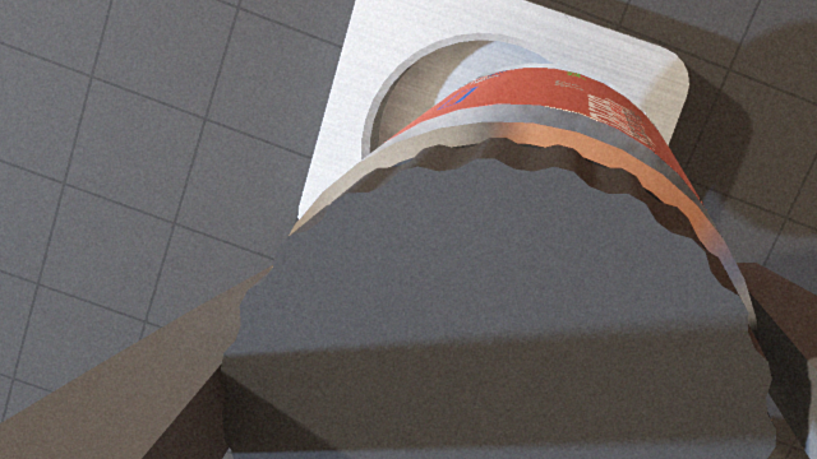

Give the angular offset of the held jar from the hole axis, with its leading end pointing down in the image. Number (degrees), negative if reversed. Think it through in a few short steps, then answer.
Leading end at [539, 198]
50 mm back along its center line: [524, 273]
If it were straight, that would be at [539, 275]
The difference has a component of 1.8 px up in the image
At about 5.86 px/mm, that's 1.8 / 5.86 = 0.3 mm
Its back end leans asin(0.3 / 50) = 0° that way
Answer: 0
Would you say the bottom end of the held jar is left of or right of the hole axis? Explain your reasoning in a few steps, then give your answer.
Leading end at [539, 198], hole at [483, 157]
Gap along the axis ≈ 44.6 mm
Pushed straight in, it lands at [539, 158]
Its miss has a component of 55.7 px right
Scale that way ≈ 3.62 px/mm
Offset = 55.7 / 3.62 = 15.4 mm
Answer: Right
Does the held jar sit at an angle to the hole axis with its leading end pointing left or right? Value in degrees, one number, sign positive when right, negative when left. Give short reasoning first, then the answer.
Leading end at [539, 198]
50 mm back along its center line: [524, 273]
If it were straight, that would be at [539, 275]
The difference has a component of 15.1 px left
At about 6.19 px/mm, that's 15.1 / 6.19 = 2.4 mm
Its back end leans asin(2.4 / 50) = 3° that way, so its leading end points right
Answer: 3
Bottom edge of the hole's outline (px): [485, 267]
